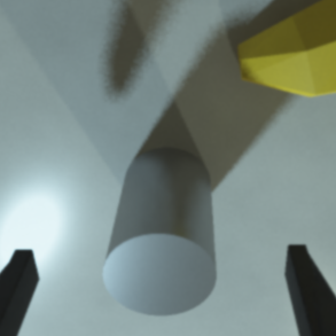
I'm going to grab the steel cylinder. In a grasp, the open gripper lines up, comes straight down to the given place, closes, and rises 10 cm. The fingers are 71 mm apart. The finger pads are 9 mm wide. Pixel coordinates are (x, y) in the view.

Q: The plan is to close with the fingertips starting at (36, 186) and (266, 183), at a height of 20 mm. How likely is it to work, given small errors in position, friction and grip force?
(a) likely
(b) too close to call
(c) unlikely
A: b
